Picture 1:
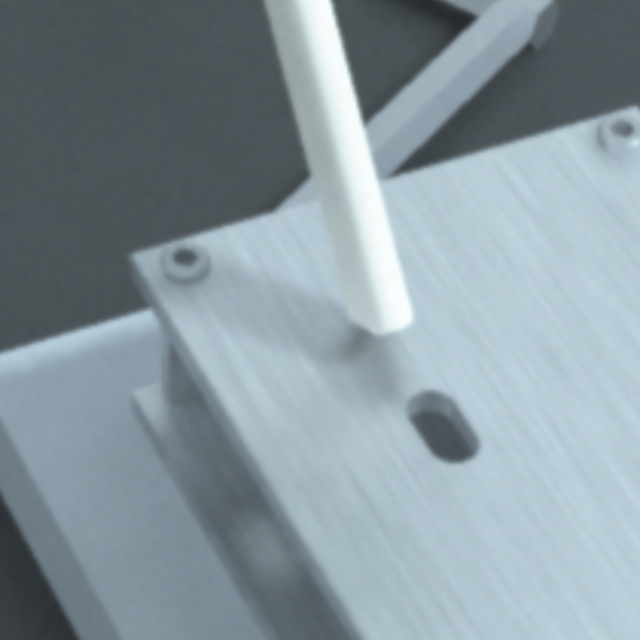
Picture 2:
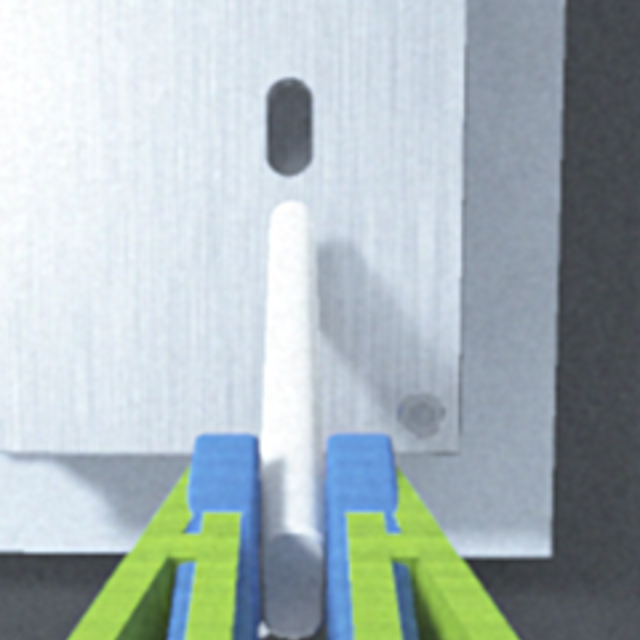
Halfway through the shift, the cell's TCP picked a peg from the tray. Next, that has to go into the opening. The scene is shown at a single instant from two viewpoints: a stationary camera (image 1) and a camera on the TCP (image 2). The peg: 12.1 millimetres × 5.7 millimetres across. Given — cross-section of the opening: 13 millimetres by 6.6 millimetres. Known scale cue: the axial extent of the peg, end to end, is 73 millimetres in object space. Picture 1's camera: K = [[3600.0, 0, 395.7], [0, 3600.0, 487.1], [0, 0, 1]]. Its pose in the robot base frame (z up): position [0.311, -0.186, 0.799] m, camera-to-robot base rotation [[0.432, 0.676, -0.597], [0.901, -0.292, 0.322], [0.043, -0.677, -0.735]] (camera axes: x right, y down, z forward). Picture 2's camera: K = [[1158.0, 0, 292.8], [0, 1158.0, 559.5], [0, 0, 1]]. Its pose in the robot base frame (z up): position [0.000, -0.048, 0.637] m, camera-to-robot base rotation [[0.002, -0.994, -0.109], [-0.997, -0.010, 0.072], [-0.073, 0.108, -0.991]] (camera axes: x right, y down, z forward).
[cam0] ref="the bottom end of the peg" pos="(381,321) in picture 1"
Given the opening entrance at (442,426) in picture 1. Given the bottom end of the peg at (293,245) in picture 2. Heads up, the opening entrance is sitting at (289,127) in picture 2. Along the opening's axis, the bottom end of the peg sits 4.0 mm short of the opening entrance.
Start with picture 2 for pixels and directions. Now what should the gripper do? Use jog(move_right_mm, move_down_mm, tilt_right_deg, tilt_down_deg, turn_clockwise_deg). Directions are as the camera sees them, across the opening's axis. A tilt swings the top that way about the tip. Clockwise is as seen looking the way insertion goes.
jog(-0.9, -16.2, -4, -31, -1)

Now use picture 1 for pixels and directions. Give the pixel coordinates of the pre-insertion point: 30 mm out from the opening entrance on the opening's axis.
(456,251)

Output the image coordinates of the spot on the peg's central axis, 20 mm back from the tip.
(342,172)

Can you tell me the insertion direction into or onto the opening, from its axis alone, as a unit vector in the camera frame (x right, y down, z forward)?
[-0.04, 0.68, 0.74]

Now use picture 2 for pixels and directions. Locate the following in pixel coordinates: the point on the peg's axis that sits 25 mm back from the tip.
(293,329)

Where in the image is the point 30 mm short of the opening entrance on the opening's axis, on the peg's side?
(268,55)

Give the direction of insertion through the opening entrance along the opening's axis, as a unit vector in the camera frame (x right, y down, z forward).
[0.07, -0.11, 0.99]

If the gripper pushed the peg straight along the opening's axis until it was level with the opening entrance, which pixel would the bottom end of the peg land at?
(295,250)

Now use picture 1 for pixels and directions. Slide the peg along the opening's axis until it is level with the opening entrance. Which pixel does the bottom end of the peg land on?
(380,343)

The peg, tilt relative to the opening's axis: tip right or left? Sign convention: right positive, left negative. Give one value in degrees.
18

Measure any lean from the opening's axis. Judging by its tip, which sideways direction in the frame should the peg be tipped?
Left
